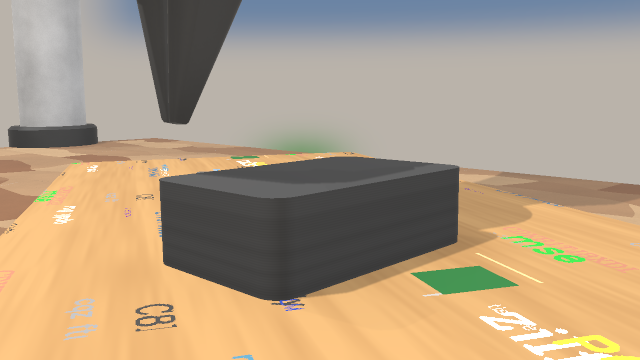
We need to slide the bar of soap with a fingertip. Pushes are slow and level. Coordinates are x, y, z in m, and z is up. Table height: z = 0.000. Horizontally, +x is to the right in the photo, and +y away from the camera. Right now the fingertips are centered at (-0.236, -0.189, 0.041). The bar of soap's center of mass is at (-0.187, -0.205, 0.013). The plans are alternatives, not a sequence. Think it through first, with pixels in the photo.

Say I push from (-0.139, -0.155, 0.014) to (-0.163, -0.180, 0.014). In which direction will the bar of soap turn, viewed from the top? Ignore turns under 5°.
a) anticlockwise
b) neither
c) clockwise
Center of mass: (318, 211)
Path: (437, 183) to (382, 194)
The line of the push goes through the center of mass.
That leaves almost no lever to turn it.
Answer: b

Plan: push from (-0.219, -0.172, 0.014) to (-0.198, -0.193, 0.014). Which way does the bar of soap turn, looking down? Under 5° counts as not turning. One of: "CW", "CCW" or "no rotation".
Center of mass: (318, 211)
Path: (232, 191) to (284, 201)
The line of the push goes through the center of mass.
That leaves almost no lever to turn it.
Answer: no rotation

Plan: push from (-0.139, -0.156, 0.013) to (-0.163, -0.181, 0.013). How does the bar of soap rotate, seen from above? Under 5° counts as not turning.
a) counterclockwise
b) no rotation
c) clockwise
Center of mass: (318, 211)
Path: (436, 186) to (384, 196)
Looking along the push, its line passes 0.001 m left of the center of mass.
That leaves almost no lever to turn it.
Answer: b

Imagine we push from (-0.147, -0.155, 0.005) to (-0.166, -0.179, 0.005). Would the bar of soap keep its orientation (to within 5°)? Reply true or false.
Center of mass: (318, 211)
Path: (415, 206) to (374, 218)
The line of the push goes through the center of mass.
That leaves almost no lever to turn it.
Answer: true
